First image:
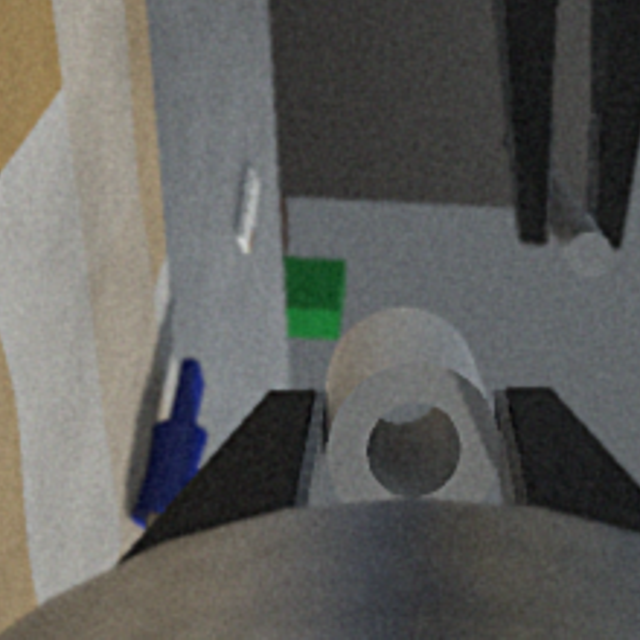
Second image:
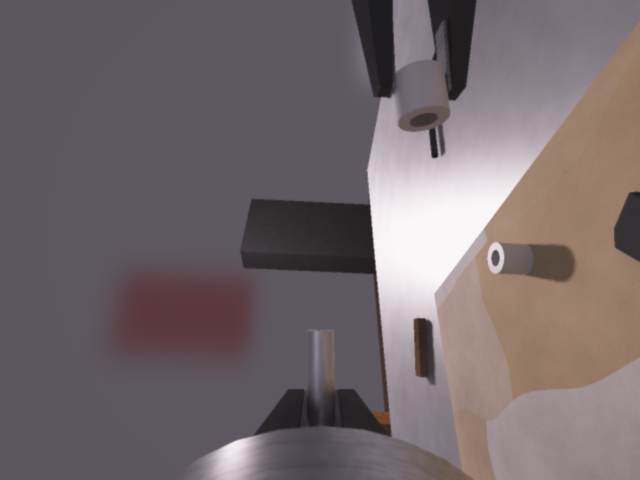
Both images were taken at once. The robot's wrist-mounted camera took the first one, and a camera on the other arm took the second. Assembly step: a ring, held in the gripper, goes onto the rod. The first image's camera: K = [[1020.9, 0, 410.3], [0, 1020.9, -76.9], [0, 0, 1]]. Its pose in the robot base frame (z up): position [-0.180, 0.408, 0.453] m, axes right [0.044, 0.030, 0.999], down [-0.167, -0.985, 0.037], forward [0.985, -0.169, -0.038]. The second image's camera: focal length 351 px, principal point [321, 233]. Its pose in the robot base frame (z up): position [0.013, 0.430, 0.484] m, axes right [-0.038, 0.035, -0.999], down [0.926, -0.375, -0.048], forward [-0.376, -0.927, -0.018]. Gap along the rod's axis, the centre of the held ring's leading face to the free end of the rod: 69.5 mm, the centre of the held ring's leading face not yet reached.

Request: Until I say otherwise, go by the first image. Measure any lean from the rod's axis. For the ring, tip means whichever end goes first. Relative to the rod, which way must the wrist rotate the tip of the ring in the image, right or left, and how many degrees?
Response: Right, 4.1 degrees
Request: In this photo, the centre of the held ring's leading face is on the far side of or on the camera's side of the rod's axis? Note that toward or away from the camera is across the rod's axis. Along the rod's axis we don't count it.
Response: Camera's side
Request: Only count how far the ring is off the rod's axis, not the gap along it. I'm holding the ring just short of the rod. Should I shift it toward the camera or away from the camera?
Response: I should shift it away from the camera.
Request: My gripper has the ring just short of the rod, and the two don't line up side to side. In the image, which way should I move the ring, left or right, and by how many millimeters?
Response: Right, 31.7 mm
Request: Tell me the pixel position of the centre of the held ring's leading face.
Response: [401, 381]
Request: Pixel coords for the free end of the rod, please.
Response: [589, 255]
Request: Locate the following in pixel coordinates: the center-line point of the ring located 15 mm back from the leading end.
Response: [412, 442]
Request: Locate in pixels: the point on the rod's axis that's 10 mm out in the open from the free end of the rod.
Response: [600, 272]
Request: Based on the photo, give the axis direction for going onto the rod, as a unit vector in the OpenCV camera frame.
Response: [-0.02, 0.02, 1.00]
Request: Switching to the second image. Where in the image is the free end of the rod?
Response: [320, 330]
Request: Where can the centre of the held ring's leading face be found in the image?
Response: [423, 120]
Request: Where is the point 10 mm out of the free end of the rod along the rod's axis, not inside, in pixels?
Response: [320, 297]
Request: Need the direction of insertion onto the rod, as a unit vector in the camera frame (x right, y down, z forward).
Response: [0.01, 0.98, -0.20]
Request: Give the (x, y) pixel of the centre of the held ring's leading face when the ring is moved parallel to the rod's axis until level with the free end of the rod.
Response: [438, 330]
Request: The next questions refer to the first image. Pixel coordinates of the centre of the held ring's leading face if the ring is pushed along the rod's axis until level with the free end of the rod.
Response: [399, 220]
